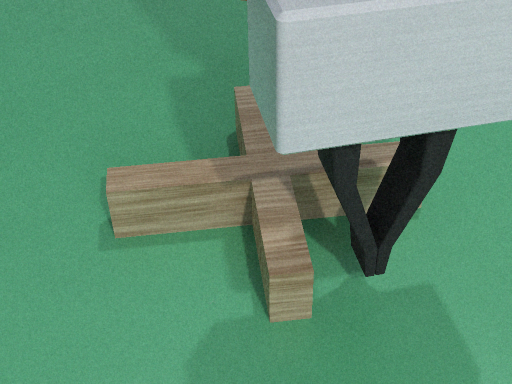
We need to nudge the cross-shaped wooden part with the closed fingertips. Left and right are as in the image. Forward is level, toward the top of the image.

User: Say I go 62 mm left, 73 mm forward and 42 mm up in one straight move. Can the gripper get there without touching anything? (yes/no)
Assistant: yes
